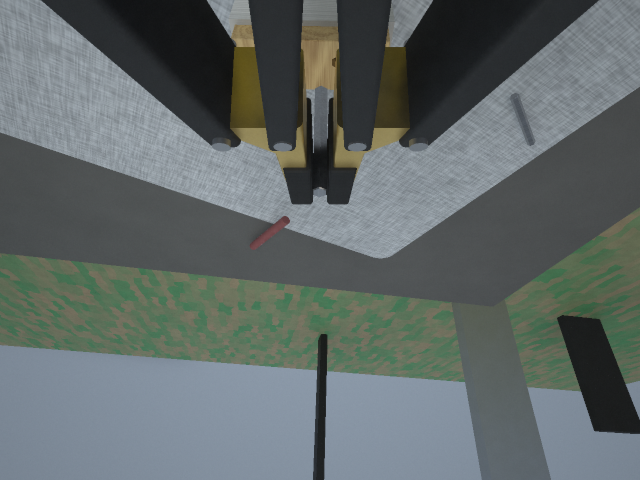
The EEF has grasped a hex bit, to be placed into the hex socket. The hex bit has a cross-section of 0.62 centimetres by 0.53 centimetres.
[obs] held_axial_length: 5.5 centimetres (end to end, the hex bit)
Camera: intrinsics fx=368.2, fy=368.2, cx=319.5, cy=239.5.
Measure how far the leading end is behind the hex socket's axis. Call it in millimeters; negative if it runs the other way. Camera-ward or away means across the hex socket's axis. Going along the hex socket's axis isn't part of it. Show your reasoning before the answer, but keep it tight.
Leading end at [321, 91], hex socket at [337, 62]
Gap along the axis ≈ 33.3 mm
Pushed straight in, it lands at [323, 48]
Its miss has a component of 13.3 px toward the viewer
Scale that way ≈ 1.95 px/mm
Offset = 13.3 / 1.95 = 6.8 mm
Final answer: -6.8
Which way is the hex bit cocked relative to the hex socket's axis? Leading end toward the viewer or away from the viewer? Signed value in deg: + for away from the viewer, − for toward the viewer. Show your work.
If it were straight, the hex bit would be seen about 35° from end-on
It's seen about 39° from end-on
Its tail end leans 39 - 35 = 4° away from the viewer, so its leading end points toward the viewer
Final answer: -4
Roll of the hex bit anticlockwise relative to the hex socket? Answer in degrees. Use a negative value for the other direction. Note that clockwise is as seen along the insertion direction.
0
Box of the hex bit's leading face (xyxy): [315, 85, 327, 96]
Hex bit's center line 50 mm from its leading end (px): [319, 181]
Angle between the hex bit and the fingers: 73 deg
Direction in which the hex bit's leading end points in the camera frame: [0.01, -0.87, 0.49]
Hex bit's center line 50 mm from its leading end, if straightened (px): [316, 175]
